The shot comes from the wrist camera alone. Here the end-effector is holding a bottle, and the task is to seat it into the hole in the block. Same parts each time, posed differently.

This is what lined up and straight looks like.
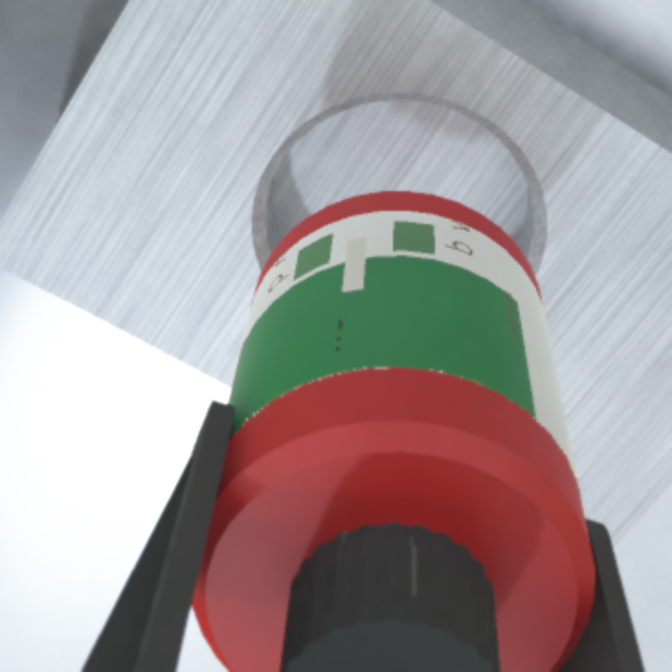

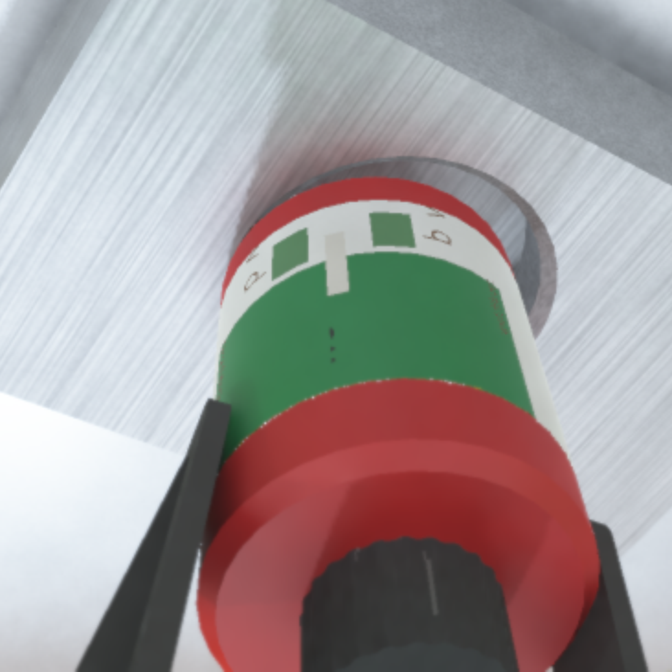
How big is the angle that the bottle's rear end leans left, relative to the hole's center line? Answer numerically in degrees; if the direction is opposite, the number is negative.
1
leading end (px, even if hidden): (368, 296)
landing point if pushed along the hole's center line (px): (367, 287)
